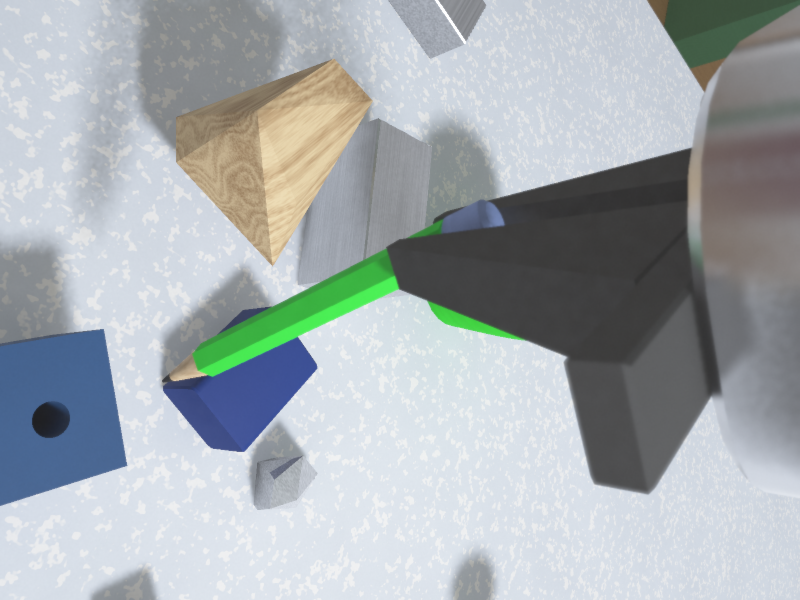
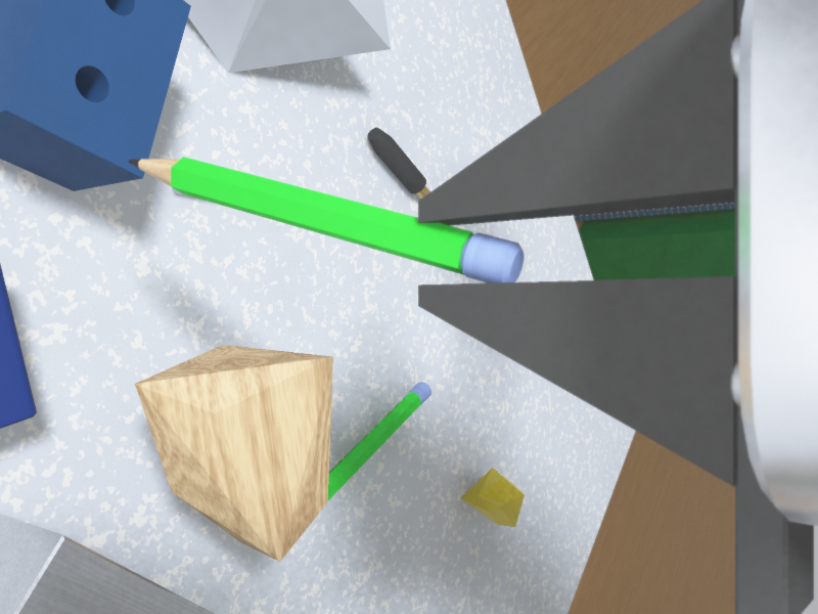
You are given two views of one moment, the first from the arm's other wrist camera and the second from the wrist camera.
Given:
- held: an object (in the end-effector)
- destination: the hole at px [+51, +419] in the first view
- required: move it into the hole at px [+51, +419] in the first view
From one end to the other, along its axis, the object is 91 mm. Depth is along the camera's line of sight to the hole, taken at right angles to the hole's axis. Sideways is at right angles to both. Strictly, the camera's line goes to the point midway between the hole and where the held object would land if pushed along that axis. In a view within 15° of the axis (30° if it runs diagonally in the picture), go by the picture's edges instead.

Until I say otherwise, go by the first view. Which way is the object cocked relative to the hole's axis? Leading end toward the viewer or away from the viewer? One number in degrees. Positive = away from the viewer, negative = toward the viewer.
-8.2

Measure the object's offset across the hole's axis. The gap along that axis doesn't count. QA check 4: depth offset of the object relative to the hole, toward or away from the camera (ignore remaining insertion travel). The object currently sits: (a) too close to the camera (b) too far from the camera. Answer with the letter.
b

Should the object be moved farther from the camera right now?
No

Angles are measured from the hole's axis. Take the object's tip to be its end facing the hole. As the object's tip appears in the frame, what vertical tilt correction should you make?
Tip tilted up

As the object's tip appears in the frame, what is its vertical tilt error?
Tip tilted down

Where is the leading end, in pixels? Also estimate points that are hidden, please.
(163, 381)

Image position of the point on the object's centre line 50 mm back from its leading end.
(319, 304)

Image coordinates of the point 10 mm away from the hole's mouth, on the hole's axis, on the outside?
(68, 421)

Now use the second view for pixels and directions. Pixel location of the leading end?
(129, 160)

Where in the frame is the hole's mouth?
(92, 84)

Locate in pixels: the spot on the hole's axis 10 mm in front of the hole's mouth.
(116, 75)

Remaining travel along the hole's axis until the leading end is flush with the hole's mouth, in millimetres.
16.9 mm

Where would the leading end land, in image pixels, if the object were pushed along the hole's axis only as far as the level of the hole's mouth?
(87, 169)

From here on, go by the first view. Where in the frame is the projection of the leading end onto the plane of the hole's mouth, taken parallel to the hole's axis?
(130, 381)

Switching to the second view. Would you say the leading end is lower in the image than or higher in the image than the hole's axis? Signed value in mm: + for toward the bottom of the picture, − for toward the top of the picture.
17.7

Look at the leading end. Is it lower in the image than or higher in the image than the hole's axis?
lower

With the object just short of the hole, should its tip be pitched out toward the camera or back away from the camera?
Back away from the camera

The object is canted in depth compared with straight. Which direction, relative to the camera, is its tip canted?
Toward the camera

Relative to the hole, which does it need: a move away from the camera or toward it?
away

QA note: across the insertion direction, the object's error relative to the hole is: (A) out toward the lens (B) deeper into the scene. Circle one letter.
A
